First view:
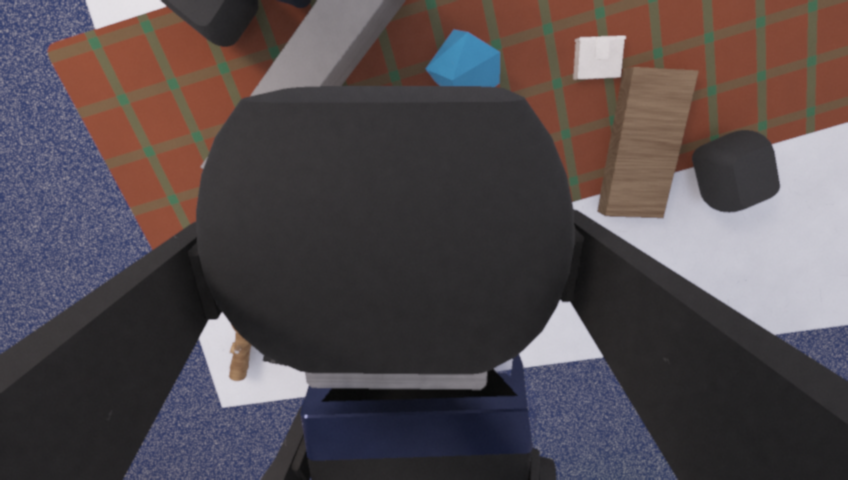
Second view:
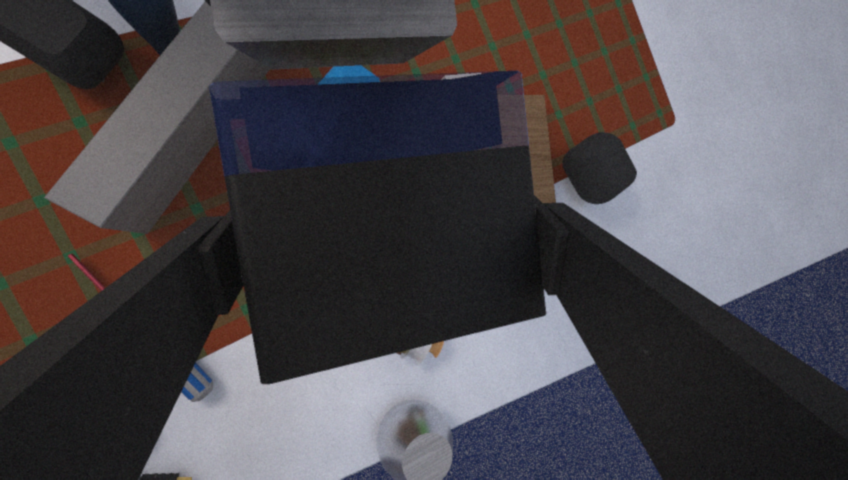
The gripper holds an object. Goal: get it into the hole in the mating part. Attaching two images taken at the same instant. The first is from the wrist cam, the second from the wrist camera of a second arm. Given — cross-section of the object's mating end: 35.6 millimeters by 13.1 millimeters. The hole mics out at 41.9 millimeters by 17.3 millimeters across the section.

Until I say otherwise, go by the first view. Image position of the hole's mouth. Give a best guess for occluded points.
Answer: (419, 370)
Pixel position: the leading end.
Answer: (398, 366)
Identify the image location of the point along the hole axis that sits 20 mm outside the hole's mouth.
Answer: (418, 296)
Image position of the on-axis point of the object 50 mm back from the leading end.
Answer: (390, 128)
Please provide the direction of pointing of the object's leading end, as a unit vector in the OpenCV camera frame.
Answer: [0.00, 0.92, 0.40]
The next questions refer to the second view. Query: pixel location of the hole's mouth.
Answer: (369, 96)
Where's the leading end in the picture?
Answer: (343, 53)
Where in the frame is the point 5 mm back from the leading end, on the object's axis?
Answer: (338, 22)
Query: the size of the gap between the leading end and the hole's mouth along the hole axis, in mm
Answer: 6 mm
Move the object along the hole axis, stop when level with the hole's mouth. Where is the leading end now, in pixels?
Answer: (348, 89)
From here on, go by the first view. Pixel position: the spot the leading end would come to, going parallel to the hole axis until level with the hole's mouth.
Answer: (399, 387)
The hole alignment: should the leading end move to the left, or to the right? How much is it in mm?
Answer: Right, 5 mm
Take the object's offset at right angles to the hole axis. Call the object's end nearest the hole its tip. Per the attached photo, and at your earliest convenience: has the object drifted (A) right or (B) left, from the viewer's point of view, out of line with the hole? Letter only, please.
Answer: B
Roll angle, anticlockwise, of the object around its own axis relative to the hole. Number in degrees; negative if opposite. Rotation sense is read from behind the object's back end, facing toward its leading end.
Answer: -3
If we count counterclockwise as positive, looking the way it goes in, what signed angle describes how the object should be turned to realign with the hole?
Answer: 3°
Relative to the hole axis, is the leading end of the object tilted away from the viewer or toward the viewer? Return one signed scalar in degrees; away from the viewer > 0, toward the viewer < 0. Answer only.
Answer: 0
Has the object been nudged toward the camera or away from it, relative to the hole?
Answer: Toward it
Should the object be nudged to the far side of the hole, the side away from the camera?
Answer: Yes
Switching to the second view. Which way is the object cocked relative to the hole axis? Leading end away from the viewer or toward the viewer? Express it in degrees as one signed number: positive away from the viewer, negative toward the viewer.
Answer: 0
